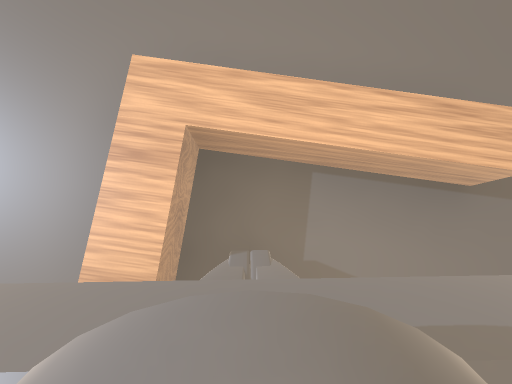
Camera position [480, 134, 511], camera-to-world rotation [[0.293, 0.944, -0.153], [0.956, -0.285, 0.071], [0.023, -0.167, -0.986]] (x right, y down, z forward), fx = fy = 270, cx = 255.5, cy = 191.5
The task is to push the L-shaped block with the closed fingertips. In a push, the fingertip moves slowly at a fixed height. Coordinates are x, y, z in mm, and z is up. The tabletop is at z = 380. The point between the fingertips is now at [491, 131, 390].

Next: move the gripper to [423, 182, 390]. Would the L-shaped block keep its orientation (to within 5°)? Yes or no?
No

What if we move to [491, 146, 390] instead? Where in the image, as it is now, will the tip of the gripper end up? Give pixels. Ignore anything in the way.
[283, 252]

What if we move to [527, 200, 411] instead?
[464, 309]

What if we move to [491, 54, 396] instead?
[62, 324]
